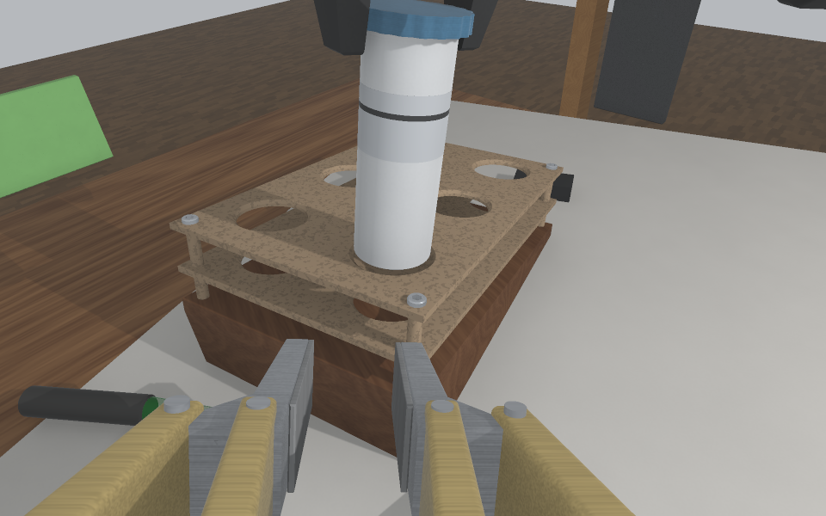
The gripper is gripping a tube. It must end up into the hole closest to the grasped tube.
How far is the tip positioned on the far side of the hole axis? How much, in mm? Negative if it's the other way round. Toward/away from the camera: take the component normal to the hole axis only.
-3
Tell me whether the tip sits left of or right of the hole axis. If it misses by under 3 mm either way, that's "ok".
ok
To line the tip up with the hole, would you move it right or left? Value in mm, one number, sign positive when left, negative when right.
0
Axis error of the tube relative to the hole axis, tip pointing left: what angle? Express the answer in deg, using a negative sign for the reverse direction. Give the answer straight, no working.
2
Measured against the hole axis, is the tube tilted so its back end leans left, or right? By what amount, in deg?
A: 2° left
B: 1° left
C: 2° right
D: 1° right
C
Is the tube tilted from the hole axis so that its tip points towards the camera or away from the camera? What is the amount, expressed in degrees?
3° away
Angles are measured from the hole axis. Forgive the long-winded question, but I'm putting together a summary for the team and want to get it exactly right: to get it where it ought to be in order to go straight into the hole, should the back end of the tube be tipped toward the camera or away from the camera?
Away
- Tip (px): (392, 250)
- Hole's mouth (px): (392, 253)
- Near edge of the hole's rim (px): (391, 273)
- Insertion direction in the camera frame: [-0.06, 0.87, 0.49]
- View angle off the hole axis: 61°
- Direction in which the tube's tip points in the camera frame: [-0.09, 0.84, 0.54]
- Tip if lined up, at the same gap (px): (392, 246)
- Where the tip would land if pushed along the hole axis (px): (391, 257)
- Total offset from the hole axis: 3 mm
